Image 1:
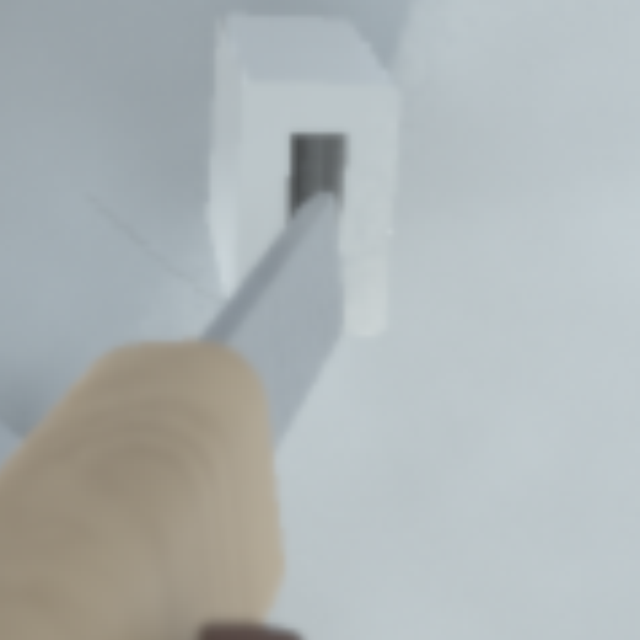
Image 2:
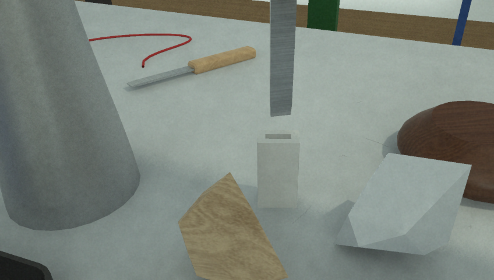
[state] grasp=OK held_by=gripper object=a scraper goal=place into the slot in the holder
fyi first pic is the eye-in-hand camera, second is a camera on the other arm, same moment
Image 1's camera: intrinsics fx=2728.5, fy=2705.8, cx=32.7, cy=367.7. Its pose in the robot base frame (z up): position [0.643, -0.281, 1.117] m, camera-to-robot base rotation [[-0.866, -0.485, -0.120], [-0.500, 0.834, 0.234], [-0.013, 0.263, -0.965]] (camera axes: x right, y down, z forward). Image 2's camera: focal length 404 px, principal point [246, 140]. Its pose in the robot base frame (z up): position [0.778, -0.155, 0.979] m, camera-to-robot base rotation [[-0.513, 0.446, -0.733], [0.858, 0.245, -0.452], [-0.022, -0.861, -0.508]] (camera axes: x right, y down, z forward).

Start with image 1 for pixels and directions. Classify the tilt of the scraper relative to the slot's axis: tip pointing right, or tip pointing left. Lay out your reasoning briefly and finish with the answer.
Tip at [333, 252]
50 mm back along its center line: [244, 387]
If it were straight, that would be at [396, 402]
The difference has a component of 150.6 px left
At about 13.63 px/mm, that's 150.6 / 13.63 = 11.0 mm
Its back end leans asin(11.0 / 50) = 13° that way, so its tip points right
Final answer: right

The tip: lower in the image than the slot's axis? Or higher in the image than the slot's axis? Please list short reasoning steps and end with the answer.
Tip at [333, 252], slot at [314, 210]
Gap along the axis ≈ 13.6 mm
Pushed straight in, it lands at [320, 221]
Its miss has a component of 11.2 px down in the image
Scale that way ≈ 10.16 px/mm
Offset = 11.2 / 10.16 = 1.1 mm
Final answer: lower

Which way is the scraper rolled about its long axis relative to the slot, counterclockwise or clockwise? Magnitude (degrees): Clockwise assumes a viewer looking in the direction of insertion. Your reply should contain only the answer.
counterclockwise, 9 degrees
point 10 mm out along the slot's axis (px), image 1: [324, 232]
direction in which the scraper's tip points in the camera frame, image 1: [0.23, -0.24, 0.94]
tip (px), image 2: [280, 115]
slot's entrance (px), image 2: [278, 136]
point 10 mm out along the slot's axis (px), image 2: [278, 121]
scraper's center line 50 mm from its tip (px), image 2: [282, 34]
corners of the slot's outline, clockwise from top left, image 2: [265, 134], [291, 134], [291, 138], [265, 138]
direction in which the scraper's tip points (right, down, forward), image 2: [0.04, 0.73, 0.69]
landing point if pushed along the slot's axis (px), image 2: [280, 135]

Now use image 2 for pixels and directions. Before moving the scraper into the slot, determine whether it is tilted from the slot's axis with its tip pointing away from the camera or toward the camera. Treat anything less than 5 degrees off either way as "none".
away

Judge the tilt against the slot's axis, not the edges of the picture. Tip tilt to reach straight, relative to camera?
13° toward the camera.

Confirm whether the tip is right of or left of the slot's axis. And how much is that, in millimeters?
right, 1.1 mm
